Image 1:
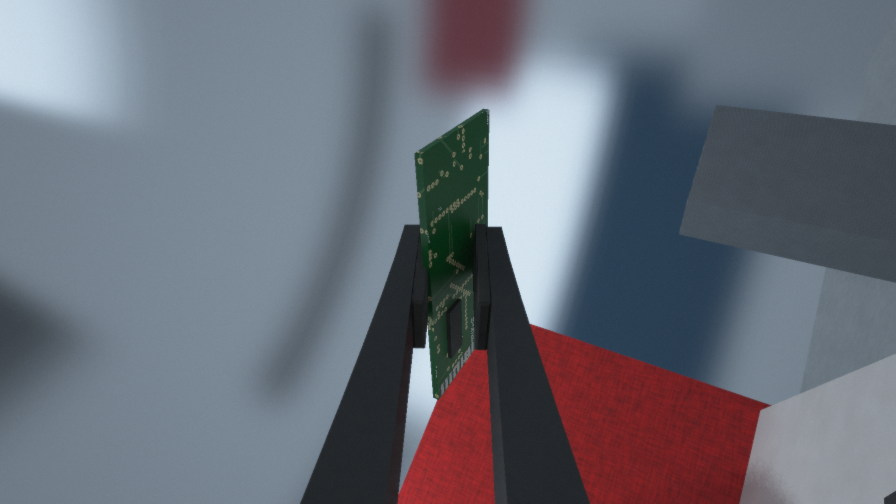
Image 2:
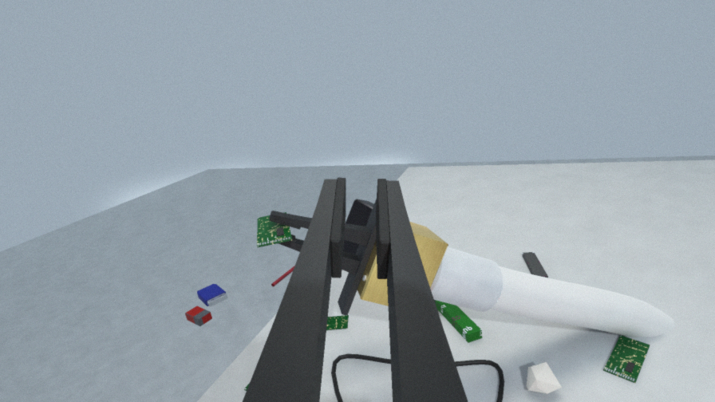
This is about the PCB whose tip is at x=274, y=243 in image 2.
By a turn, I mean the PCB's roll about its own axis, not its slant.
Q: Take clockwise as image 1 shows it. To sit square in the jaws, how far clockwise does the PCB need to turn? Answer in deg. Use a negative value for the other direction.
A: -28.5
